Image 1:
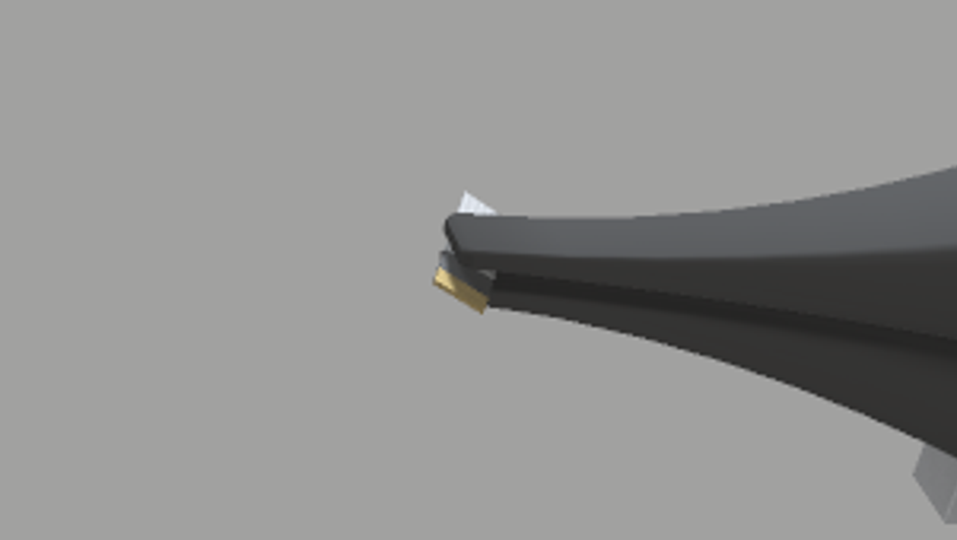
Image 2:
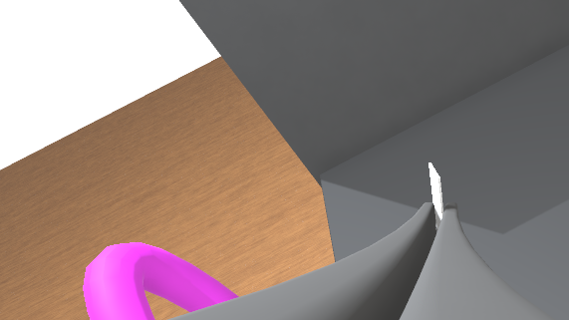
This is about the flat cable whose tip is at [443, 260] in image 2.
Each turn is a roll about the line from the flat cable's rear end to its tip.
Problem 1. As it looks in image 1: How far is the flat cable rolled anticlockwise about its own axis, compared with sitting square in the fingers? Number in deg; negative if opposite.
-22
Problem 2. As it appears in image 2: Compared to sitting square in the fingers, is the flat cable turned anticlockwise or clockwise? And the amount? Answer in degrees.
anticlockwise, 22°
